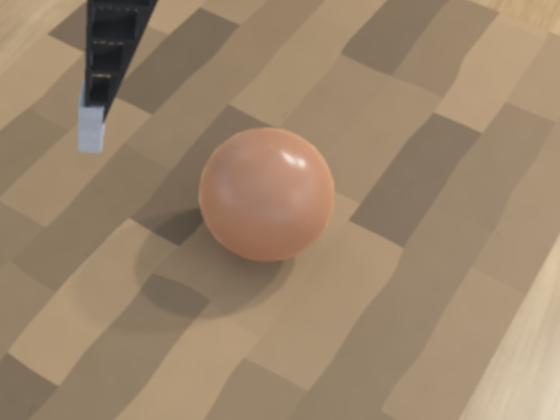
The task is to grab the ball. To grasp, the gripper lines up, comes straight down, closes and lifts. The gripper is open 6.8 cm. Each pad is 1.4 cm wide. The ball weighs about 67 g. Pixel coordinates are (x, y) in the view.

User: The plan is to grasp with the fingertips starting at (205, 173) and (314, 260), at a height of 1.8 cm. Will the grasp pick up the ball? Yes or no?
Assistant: Yes
